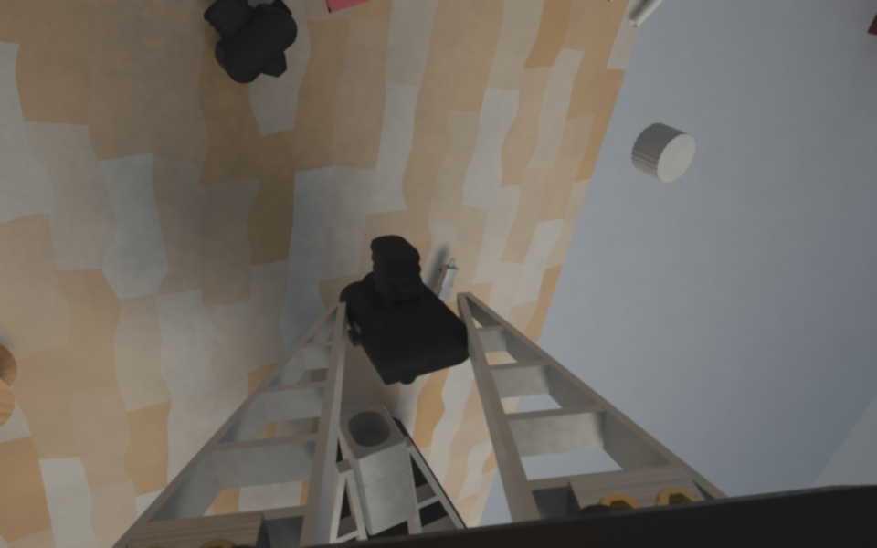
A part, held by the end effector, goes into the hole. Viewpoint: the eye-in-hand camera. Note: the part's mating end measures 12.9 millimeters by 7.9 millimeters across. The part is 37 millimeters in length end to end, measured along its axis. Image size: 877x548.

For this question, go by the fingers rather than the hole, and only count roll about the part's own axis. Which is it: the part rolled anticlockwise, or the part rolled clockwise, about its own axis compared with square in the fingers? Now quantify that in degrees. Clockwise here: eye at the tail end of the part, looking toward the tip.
anticlockwise, 18 deg

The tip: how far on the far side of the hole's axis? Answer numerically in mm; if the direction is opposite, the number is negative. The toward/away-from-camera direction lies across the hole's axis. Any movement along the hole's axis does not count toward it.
3

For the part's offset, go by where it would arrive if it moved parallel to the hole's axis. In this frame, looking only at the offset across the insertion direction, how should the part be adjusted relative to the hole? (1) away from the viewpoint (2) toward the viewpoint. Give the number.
2

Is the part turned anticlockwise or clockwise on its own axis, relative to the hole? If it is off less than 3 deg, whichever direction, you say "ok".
ok

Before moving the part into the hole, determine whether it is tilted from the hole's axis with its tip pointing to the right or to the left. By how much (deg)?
left, 2 deg

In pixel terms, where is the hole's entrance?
(368, 428)

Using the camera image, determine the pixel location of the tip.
(405, 377)

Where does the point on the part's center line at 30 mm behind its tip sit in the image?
(396, 273)

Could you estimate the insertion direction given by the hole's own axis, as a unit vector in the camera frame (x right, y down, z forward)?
[0.09, 0.91, 0.41]

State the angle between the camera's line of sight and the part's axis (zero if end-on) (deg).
56 deg

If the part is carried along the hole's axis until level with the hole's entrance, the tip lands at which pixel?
(410, 412)

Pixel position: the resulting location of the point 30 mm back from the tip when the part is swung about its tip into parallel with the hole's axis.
(391, 273)
